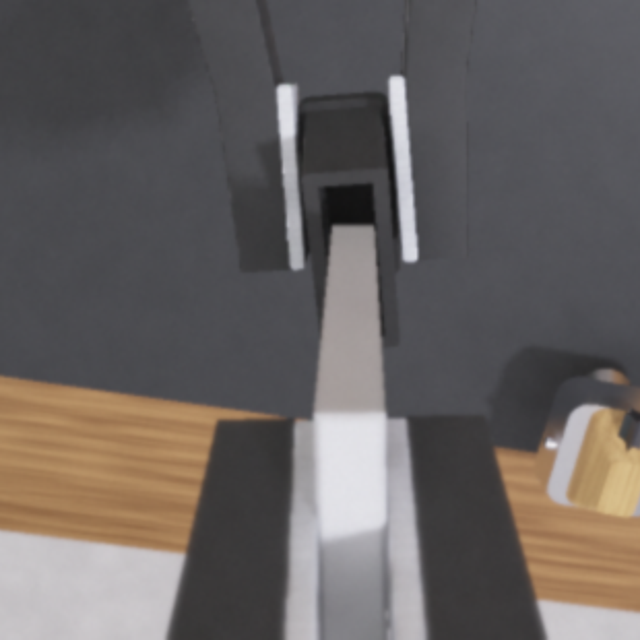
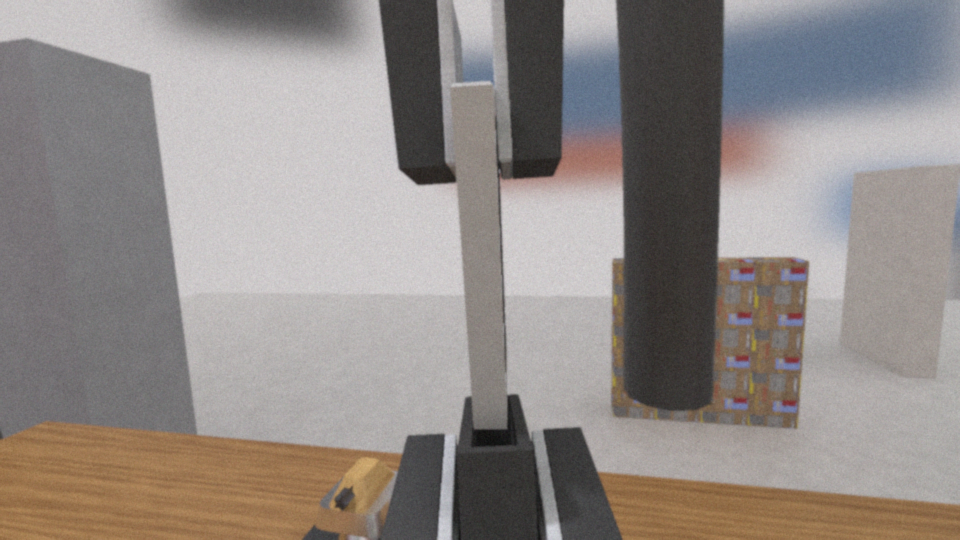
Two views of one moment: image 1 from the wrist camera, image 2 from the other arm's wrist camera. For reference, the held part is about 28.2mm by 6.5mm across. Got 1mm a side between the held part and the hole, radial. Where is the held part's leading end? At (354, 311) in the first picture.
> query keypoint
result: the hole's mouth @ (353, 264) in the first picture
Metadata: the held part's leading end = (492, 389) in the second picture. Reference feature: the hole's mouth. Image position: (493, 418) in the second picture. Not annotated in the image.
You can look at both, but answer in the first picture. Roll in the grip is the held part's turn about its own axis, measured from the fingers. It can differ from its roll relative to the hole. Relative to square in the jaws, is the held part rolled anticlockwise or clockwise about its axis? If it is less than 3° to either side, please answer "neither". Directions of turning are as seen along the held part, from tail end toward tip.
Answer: neither
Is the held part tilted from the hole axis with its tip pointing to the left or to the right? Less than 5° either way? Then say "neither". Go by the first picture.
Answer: neither
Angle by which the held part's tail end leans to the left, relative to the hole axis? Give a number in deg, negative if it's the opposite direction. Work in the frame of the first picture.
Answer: +1
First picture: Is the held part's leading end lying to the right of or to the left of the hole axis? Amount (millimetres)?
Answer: right, 0.1 mm
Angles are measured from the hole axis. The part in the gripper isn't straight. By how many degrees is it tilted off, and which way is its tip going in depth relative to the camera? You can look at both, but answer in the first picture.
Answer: 18°, tip away from the camera
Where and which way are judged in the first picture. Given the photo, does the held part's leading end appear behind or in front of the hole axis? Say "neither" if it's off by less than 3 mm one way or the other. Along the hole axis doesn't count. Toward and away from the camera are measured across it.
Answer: behind
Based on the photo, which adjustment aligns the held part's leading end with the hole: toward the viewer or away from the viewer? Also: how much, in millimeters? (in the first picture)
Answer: toward, 5.8 mm
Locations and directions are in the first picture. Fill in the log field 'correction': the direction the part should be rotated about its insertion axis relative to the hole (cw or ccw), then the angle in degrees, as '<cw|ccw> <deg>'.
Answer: ccw 4
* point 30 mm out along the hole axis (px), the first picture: (357, 402)
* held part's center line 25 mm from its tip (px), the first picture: (354, 380)
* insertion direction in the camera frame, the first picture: [0.00, -0.43, 0.90]
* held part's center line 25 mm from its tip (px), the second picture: (487, 285)
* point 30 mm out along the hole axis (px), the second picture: (485, 276)
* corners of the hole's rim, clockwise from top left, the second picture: (474, 398), (509, 397), (518, 445), (470, 447)
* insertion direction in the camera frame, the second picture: [0.05, 1.00, 0.00]
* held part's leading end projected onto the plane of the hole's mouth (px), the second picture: (493, 409)
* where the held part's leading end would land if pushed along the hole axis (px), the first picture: (354, 293)
